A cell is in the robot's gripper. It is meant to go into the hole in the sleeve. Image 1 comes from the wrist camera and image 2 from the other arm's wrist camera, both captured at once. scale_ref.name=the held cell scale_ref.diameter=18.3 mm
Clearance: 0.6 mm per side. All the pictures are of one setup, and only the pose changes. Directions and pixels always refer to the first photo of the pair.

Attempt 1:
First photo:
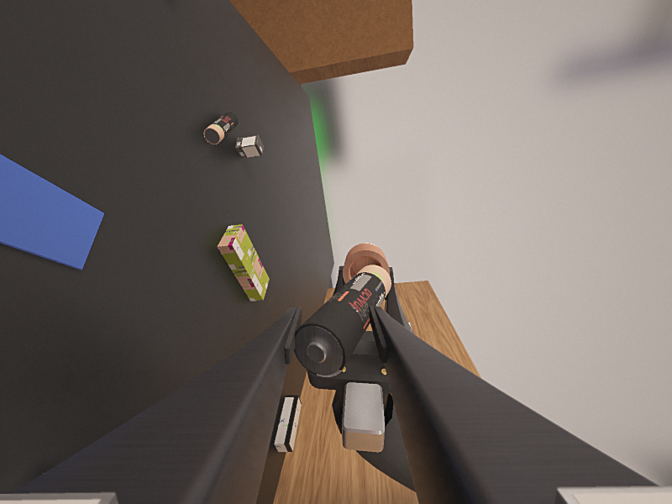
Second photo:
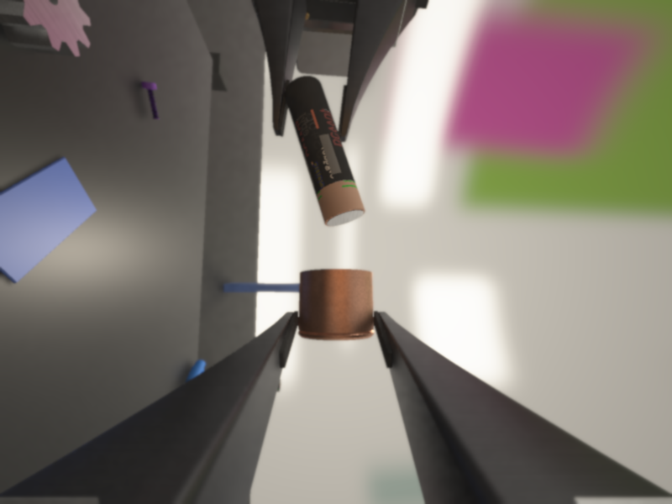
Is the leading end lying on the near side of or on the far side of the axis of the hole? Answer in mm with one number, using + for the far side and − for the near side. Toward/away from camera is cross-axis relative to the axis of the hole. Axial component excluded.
-2.6
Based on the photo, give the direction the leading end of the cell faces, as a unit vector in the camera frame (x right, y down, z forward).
[0.39, -0.23, 0.89]

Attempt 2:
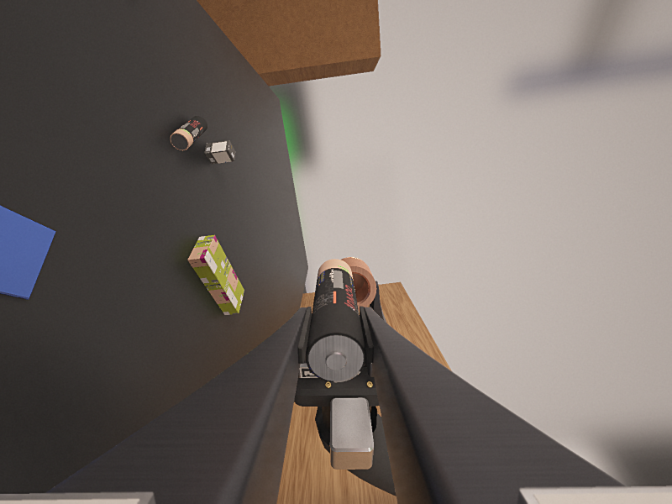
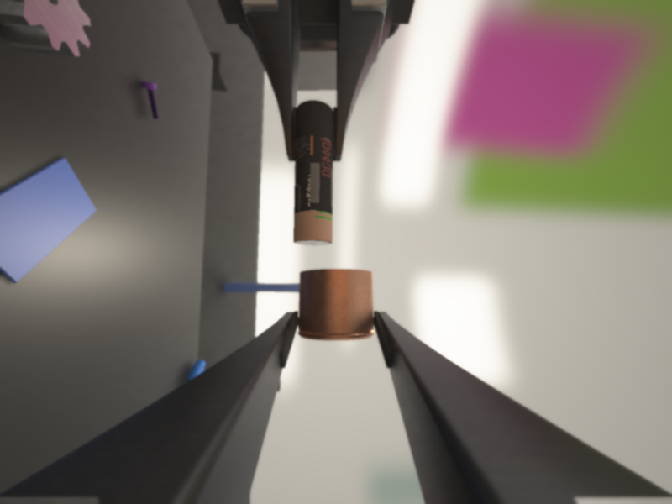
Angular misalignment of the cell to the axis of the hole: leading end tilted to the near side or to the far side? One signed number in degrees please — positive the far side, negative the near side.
-5.3
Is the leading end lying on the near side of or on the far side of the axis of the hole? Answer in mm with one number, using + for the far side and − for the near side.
-15.2
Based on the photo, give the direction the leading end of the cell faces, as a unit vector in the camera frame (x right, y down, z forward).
[-0.01, -0.31, 0.95]

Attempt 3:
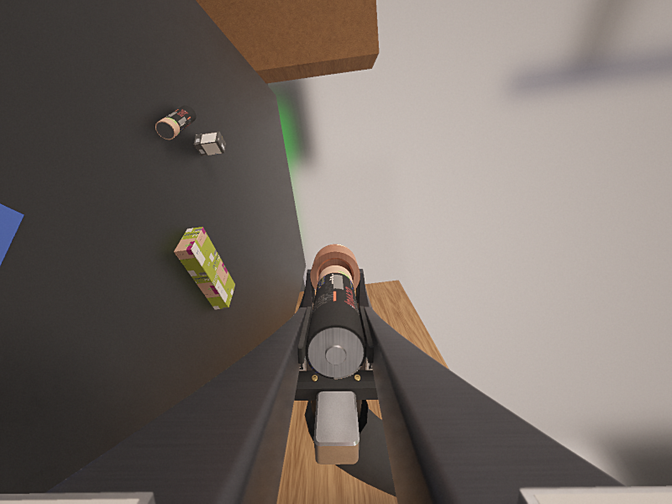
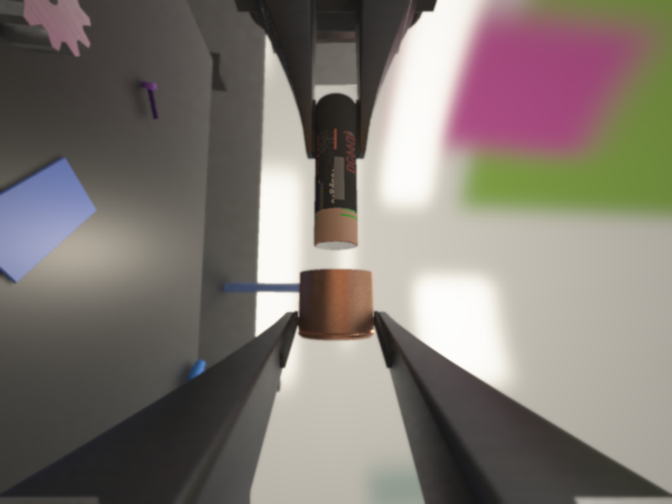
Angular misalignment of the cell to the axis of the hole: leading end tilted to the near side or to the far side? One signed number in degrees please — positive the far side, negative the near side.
0.0
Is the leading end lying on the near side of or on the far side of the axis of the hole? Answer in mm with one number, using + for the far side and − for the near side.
-0.4
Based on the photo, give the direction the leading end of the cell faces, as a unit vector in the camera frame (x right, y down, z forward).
[-0.01, -0.22, 0.98]

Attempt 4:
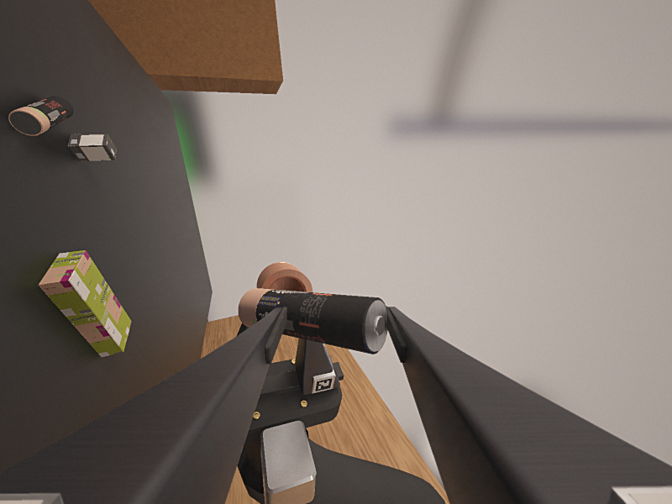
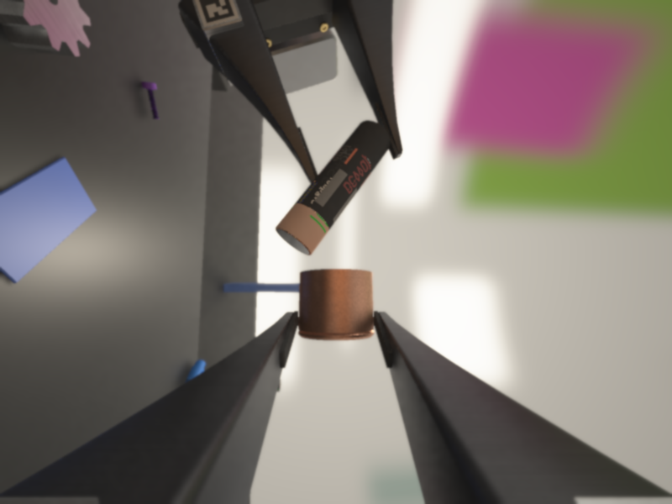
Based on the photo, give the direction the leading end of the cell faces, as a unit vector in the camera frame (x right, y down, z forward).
[-0.81, 0.03, 0.59]
